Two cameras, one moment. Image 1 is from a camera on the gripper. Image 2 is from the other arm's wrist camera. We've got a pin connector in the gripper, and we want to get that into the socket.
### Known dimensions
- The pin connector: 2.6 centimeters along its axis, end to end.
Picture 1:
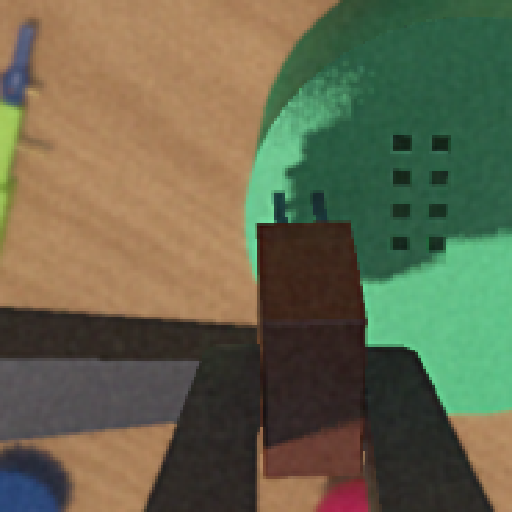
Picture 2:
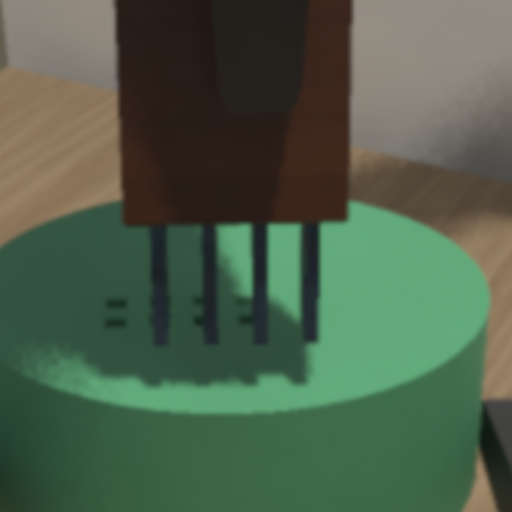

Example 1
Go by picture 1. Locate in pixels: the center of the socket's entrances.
(419, 195)
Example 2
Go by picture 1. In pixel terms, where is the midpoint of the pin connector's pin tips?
(297, 246)
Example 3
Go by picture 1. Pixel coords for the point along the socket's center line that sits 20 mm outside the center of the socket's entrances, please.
(422, 305)
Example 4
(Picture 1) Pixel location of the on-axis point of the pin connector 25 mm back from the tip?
(313, 399)
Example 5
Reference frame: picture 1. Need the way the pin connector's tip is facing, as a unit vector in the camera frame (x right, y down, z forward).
[-0.06, -0.50, 0.86]
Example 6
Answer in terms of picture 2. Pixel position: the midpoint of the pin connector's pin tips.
(235, 333)
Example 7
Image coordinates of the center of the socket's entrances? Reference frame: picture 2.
(182, 310)
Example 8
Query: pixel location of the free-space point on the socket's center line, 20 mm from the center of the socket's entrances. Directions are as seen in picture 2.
(176, 62)
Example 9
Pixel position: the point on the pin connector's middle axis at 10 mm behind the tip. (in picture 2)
(234, 197)
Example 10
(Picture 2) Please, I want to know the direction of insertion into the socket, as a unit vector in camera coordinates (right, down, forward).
[0.01, 0.89, 0.46]
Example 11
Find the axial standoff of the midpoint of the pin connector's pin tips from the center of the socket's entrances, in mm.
4 mm
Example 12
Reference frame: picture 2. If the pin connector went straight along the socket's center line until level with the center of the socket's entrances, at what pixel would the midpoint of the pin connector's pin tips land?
(235, 376)
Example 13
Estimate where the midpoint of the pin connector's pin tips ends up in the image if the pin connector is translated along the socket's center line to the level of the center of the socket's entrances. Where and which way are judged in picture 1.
(300, 228)
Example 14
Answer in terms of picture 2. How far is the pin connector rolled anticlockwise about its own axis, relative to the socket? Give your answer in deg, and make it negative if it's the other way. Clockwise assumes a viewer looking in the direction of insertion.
-1
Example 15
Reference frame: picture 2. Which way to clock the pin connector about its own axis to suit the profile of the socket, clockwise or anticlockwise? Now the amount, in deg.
Anticlockwise, 1°
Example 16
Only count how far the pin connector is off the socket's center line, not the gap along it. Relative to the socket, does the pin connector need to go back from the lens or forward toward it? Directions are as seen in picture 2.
Back from the lens, 11 mm.
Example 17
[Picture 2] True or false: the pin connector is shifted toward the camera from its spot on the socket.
True
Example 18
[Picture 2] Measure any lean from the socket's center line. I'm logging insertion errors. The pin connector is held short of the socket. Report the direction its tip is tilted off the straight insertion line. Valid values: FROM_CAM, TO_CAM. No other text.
TO_CAM
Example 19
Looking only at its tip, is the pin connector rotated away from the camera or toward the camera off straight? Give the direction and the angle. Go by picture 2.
Toward the camera, 6°
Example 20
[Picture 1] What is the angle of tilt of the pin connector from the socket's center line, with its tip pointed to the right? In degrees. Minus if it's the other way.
-6
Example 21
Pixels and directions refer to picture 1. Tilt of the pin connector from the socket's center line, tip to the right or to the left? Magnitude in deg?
Left, 6°
